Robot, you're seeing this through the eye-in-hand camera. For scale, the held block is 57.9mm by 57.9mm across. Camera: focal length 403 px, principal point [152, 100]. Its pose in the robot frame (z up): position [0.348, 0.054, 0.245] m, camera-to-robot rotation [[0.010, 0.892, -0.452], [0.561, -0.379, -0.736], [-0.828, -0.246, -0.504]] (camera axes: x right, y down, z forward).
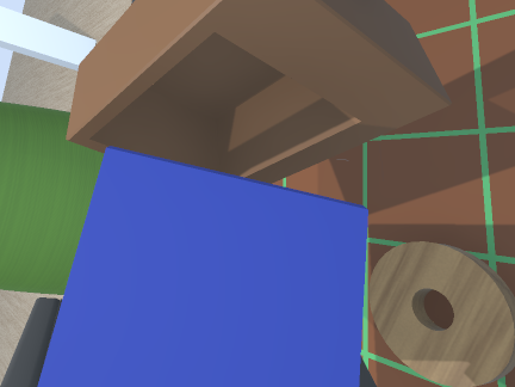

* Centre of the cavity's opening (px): [219, 130]
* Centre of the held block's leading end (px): [215, 192]
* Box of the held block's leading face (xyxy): [110, 145, 363, 223]
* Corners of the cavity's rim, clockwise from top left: [89, 138], [214, 31], [361, 121], [221, 188]
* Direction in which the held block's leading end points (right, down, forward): [0.23, -0.91, 0.34]
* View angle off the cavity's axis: 57°
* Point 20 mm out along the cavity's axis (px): [224, 190]
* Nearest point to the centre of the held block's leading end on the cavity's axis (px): [224, 188]

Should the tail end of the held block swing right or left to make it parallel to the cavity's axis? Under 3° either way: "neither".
Right

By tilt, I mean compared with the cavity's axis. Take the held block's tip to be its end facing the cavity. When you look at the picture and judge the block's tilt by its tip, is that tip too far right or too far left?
The tip is too far right.

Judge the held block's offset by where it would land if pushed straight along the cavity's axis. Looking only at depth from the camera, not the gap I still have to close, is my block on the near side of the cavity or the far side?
It's on the far side.

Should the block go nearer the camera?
Yes

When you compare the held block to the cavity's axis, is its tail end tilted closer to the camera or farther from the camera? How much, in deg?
Farther, 14°

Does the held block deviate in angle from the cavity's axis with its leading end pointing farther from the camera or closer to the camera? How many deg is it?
Closer, 14°

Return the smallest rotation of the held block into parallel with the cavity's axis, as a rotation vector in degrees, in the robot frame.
[-3, 1, 20]

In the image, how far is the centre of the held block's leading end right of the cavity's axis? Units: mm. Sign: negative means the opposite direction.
-2.5

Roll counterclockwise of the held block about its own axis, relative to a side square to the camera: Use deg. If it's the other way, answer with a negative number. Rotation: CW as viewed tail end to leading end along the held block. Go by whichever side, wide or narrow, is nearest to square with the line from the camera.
-6

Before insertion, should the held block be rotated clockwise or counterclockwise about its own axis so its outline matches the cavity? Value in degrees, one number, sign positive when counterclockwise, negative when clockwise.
-34

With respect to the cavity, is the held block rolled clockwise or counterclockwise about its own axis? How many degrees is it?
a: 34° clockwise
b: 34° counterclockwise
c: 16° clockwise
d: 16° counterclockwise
b

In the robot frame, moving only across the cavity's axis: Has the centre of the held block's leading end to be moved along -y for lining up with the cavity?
No

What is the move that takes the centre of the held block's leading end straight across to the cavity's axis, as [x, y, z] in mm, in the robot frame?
[-0.5, 3.5, -0.1]

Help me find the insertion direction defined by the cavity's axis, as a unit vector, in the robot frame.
[-0.98, -0.13, -0.13]
